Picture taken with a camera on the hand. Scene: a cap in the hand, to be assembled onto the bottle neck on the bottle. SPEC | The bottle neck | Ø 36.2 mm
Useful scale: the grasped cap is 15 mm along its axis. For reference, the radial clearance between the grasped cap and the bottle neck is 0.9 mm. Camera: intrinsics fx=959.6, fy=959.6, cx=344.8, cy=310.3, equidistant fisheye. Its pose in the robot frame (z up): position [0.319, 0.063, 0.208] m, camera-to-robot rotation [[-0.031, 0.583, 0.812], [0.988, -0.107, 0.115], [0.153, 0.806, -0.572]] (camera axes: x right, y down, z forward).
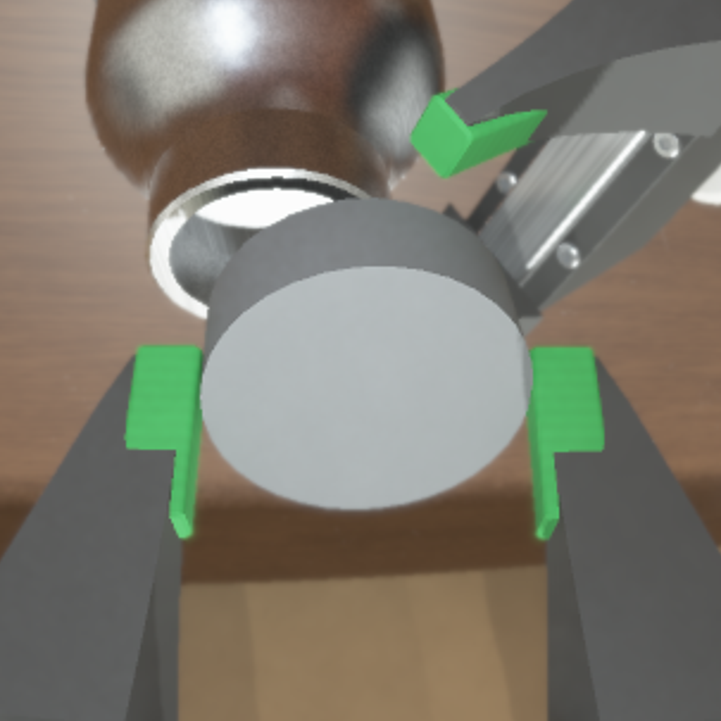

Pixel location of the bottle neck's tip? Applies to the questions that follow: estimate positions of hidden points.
[272, 259]

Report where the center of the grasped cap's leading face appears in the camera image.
[359, 327]

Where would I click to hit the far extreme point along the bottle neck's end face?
[281, 327]

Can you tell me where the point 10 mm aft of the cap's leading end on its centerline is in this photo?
[365, 376]

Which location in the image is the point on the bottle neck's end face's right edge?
[393, 250]

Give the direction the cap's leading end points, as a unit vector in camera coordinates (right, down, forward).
[-0.06, -0.62, 0.78]

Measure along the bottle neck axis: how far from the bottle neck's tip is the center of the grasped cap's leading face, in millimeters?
11.8 mm

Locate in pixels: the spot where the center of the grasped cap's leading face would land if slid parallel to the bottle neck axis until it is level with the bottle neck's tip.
[352, 259]

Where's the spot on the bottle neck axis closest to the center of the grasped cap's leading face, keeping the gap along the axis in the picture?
[275, 328]

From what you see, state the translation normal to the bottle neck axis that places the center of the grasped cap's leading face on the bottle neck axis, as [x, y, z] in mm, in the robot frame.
[-0.8, -11.5, -0.9]

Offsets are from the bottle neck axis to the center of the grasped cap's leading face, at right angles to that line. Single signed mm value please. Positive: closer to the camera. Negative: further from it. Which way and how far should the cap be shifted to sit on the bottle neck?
1.4

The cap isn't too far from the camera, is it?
Yes, it is.

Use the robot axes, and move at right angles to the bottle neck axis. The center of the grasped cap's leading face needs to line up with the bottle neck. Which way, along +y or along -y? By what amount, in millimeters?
-y, 11.5 mm

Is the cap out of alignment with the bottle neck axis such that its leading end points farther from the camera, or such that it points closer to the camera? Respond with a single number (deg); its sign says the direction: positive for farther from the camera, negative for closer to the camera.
+16

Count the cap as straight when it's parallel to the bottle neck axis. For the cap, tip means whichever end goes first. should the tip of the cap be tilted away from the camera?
no

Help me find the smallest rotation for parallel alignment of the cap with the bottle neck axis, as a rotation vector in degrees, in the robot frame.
[-1, 16, 1]

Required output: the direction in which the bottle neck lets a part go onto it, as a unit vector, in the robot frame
[-0.01, 0.07, -1.00]
